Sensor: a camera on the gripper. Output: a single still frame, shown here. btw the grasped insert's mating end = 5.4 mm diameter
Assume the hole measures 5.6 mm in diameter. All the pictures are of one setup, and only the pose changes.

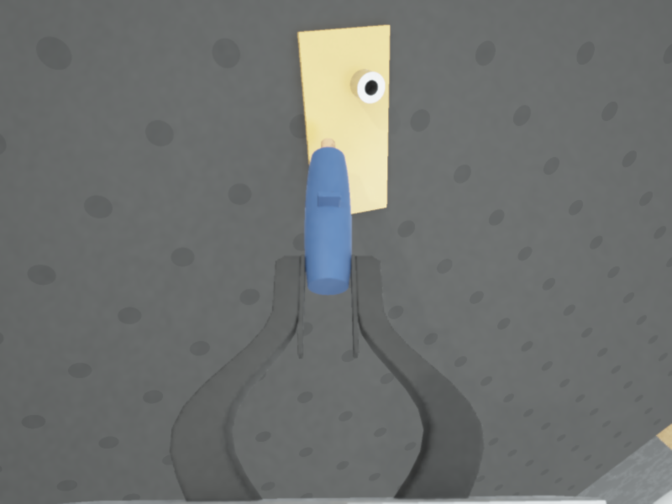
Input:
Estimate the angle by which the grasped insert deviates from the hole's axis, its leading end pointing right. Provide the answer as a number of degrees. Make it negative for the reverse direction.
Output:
15
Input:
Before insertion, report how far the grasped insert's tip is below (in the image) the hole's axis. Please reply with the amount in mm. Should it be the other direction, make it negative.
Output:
17.8
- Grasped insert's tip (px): (328, 143)

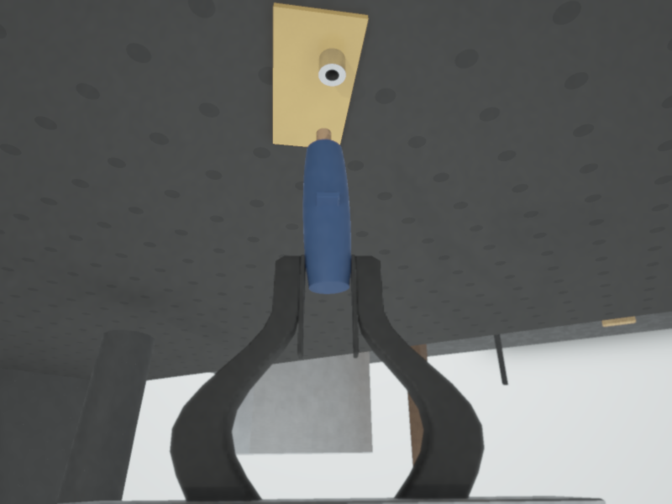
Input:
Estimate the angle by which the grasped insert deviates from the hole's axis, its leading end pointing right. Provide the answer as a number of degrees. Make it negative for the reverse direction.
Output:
-2
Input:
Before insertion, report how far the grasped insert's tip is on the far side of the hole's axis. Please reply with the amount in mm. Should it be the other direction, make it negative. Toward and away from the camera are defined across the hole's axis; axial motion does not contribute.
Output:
-0.4
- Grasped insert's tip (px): (323, 132)

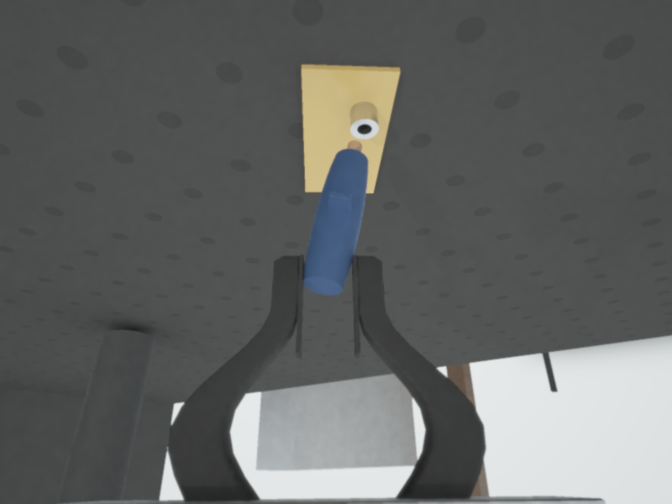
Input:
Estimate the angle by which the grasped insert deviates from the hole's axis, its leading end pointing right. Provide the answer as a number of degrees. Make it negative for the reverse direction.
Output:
11
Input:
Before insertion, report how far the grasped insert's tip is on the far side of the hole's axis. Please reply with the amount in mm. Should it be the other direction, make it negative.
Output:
0.8
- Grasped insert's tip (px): (355, 145)

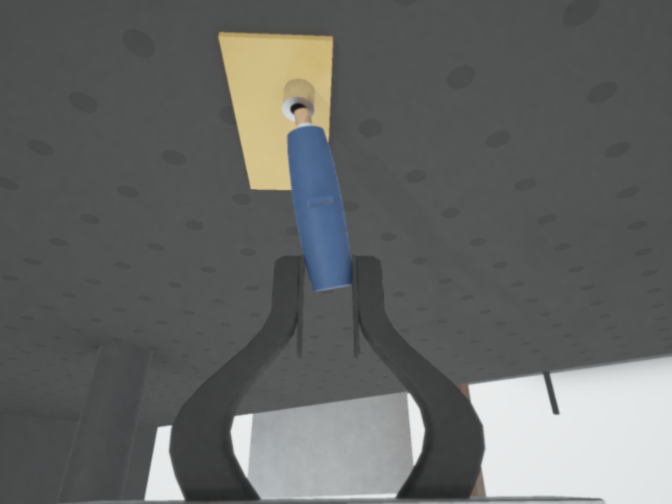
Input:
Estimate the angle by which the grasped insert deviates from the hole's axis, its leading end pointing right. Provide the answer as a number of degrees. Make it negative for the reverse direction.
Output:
-12
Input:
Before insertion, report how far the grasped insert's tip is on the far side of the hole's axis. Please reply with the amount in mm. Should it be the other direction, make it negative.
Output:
-0.1
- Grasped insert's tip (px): (301, 112)

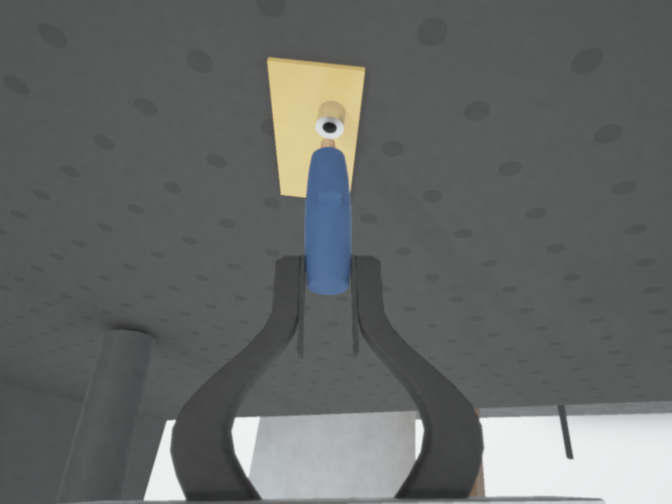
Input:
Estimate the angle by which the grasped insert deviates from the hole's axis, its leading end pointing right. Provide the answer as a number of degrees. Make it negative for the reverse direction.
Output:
-7
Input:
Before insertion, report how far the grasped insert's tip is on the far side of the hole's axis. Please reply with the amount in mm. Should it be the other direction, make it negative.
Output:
1.9
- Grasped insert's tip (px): (328, 143)

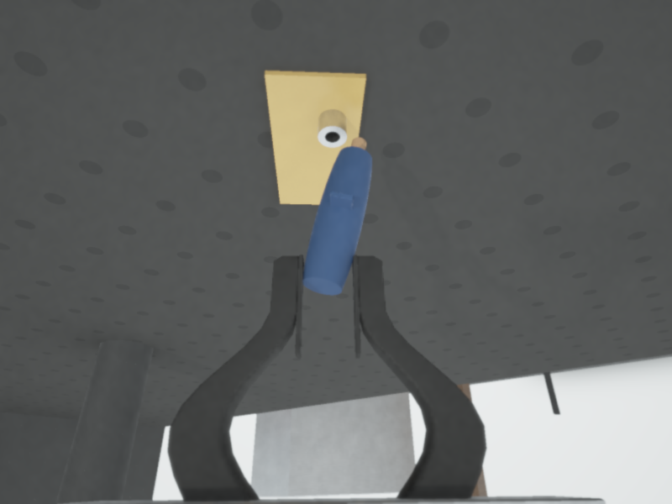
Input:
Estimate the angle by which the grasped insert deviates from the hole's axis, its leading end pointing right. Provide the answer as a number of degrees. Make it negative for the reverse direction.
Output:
13
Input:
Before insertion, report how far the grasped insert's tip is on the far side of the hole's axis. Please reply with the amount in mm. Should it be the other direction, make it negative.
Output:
1.3
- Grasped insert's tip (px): (359, 142)

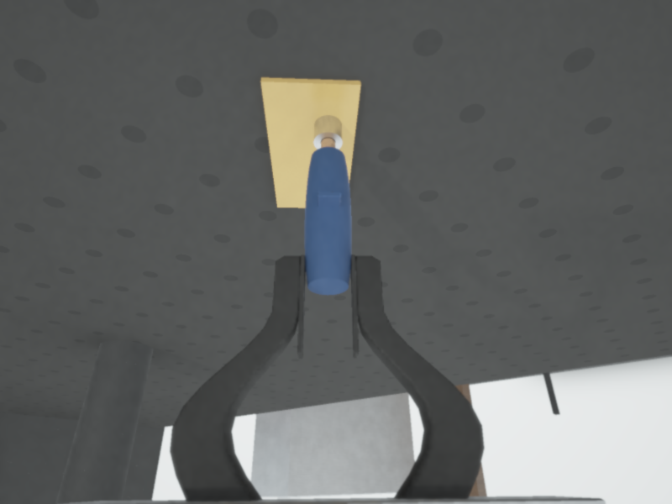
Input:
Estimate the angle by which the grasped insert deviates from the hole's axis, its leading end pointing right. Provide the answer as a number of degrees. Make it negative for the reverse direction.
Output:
0
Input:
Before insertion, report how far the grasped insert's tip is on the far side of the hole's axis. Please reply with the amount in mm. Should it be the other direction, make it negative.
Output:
0.0
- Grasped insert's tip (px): (328, 143)

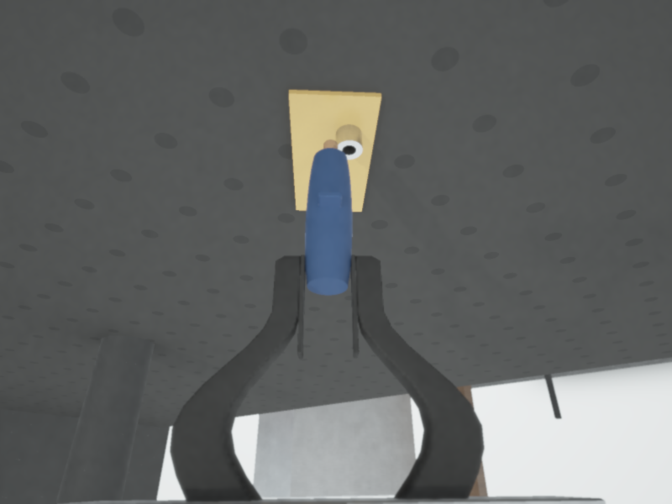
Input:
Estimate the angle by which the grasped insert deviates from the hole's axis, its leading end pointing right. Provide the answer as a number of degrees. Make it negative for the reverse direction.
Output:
1
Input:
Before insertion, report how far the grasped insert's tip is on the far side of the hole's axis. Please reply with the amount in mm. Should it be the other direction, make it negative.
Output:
-8.5
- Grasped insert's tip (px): (330, 144)
